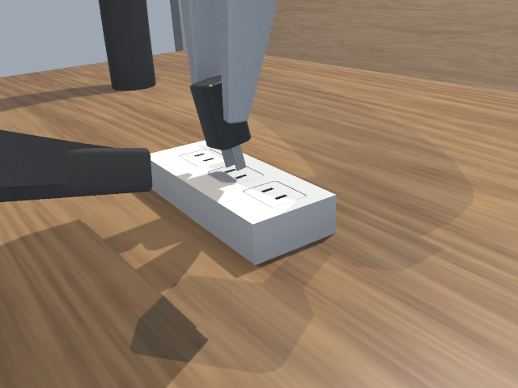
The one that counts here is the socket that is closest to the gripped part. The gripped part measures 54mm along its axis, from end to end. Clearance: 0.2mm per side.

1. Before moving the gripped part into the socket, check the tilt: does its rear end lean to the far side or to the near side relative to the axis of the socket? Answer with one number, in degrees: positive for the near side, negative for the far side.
-2.1
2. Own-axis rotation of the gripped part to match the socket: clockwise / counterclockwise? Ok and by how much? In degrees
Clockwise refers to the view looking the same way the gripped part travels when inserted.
0.0 degrees
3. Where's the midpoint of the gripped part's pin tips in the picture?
(236, 167)
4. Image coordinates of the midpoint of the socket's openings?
(235, 173)
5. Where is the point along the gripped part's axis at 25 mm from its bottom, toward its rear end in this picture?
(225, 128)
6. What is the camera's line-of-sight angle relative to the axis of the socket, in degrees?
68.8
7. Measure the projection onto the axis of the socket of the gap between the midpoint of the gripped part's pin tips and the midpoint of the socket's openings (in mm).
4.2
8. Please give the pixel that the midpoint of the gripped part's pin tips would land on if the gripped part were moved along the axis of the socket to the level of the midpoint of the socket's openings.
(236, 173)
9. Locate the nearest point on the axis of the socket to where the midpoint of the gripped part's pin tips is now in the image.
(235, 167)
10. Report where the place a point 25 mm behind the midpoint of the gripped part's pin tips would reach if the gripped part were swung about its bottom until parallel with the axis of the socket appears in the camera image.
(233, 127)
